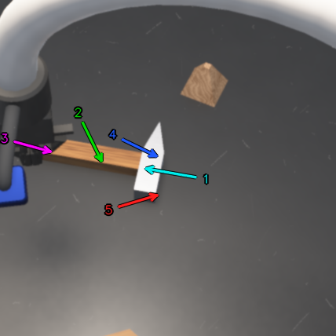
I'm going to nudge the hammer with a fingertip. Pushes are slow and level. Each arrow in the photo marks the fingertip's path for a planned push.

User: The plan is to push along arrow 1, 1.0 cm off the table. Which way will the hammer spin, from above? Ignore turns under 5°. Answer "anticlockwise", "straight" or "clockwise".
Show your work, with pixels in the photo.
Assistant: The push goes from [195, 177] to [146, 168].
In the photo, it goes mostly left.
The center of mass is at [144, 166].
The push's line passes through the center of mass.
Pushing left, through the center of mass, slides it with almost no turn.
Answer: straight
